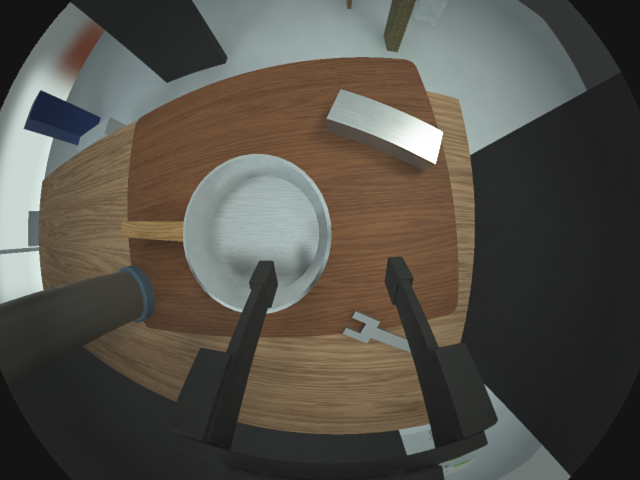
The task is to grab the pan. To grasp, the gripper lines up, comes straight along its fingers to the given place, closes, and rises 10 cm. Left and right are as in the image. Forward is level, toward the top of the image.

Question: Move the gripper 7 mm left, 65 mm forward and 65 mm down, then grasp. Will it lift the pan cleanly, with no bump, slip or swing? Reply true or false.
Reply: false
